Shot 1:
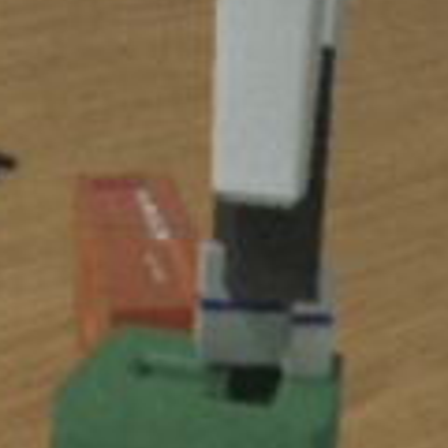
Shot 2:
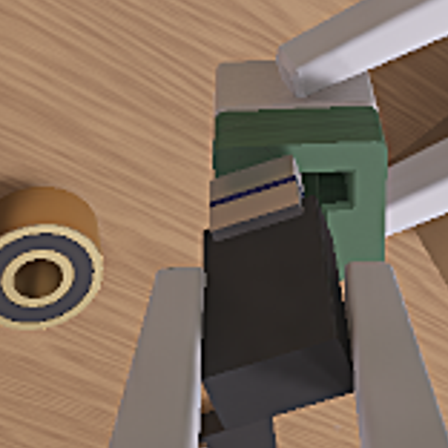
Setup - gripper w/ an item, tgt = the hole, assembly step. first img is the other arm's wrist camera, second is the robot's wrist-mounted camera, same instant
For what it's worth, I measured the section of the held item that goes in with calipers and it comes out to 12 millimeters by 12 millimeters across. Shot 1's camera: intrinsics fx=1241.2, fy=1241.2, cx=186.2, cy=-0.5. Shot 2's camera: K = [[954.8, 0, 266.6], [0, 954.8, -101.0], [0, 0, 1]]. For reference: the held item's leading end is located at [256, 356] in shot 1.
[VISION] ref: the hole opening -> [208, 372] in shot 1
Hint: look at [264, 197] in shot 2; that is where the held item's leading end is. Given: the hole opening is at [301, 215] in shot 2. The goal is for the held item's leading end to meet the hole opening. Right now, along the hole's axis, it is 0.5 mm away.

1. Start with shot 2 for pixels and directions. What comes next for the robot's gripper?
Turn the item 18° clockwise, as seen from its rear end. Move the item 4.9 mm to the right and 4.0 mm further from the camera. Then push it straight in.
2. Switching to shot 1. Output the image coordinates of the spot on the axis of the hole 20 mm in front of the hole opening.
[223, 164]
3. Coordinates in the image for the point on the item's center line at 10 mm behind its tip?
[262, 257]
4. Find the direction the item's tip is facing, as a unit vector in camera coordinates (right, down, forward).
[-0.06, 1.00, 0.04]
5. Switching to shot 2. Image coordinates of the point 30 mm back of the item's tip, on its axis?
[279, 373]
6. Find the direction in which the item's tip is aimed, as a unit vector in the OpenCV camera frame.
[-0.06, -0.37, 0.93]
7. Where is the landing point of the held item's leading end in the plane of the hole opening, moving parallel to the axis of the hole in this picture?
[264, 195]
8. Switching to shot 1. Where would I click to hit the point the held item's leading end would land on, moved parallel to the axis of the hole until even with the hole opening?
[255, 362]
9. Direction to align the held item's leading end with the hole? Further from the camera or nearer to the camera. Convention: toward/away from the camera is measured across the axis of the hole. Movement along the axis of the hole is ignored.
Nearer
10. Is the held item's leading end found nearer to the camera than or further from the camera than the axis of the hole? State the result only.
Further
